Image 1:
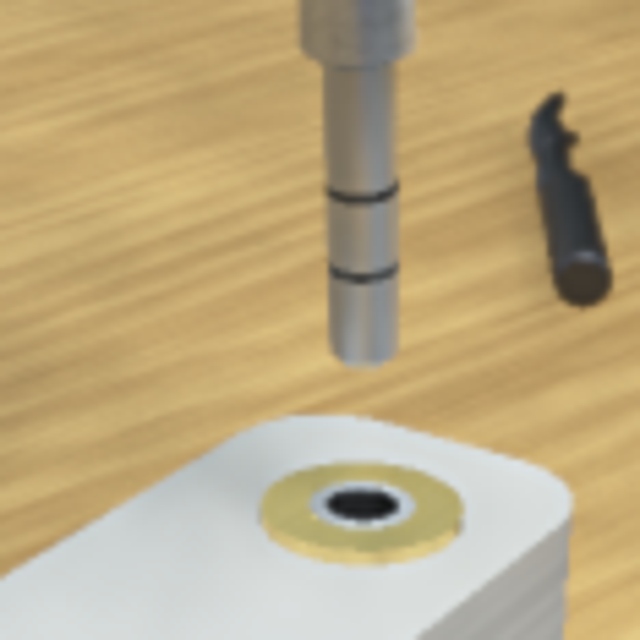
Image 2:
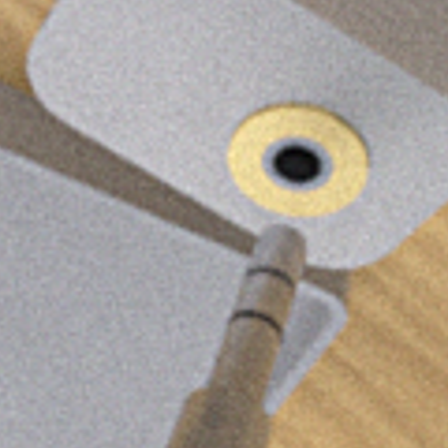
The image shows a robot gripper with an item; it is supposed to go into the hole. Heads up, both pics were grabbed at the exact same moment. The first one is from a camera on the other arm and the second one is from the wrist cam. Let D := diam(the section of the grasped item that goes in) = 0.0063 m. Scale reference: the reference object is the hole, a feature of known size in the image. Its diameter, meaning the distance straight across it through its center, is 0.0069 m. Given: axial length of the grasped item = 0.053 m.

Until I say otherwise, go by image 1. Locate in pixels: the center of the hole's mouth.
(362, 505)
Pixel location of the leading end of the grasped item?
(365, 357)
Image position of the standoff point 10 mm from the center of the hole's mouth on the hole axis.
(364, 405)
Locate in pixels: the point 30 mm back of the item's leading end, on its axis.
(358, 45)
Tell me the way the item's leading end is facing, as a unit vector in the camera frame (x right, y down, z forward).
[0.03, 0.86, 0.51]
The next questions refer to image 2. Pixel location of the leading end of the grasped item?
(284, 239)
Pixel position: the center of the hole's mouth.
(297, 164)
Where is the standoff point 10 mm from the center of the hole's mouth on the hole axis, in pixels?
(288, 214)
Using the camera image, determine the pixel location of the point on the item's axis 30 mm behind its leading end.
(226, 419)
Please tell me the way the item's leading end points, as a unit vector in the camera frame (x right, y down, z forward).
[0.29, -0.56, 0.78]
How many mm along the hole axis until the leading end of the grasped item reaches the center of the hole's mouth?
15 mm
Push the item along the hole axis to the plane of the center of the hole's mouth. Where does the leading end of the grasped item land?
(298, 164)
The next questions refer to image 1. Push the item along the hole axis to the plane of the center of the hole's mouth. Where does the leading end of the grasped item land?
(362, 504)
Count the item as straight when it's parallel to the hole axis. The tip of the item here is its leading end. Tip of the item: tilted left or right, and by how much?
Right by 2°
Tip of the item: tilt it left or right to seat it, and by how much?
Left by 2°
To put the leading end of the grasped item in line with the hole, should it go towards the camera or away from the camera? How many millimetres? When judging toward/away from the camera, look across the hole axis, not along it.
0 mm
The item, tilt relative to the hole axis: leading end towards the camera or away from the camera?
away
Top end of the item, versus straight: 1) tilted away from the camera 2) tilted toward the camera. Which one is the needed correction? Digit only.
1
